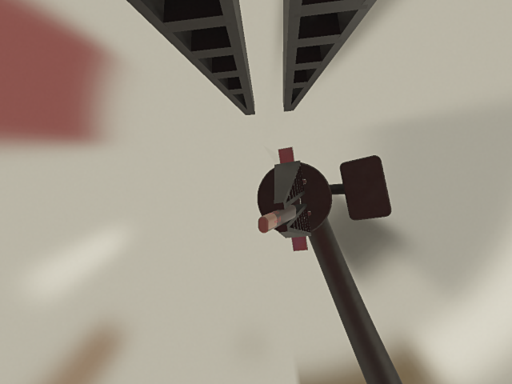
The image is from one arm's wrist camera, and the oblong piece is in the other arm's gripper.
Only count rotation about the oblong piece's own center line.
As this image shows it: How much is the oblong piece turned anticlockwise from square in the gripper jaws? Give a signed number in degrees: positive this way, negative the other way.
-11
